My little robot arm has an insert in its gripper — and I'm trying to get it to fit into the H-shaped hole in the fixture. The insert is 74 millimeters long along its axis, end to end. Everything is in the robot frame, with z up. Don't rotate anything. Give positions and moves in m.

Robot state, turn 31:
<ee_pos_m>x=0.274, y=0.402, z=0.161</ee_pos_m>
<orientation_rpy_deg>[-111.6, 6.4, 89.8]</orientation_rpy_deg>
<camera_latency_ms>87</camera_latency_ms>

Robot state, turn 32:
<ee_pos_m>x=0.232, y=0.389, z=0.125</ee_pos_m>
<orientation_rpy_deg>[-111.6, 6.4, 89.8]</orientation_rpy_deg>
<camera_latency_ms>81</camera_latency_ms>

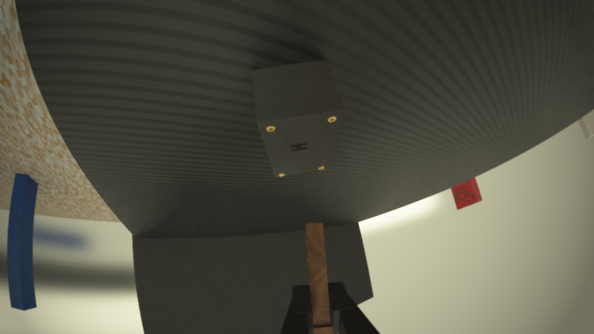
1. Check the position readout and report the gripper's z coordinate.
0.125 m
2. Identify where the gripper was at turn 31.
x=0.274, y=0.402, z=0.161
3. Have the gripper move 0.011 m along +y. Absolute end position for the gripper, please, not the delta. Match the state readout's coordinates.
x=0.232, y=0.400, z=0.125
